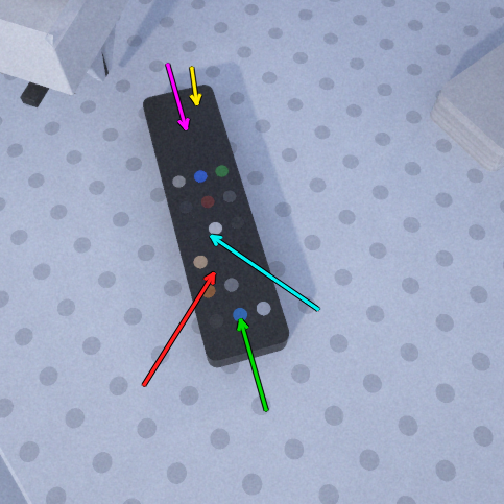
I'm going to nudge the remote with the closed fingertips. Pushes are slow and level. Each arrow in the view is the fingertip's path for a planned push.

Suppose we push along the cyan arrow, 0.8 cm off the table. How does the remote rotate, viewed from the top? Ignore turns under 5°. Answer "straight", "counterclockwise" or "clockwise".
clockwise

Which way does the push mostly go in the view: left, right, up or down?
left
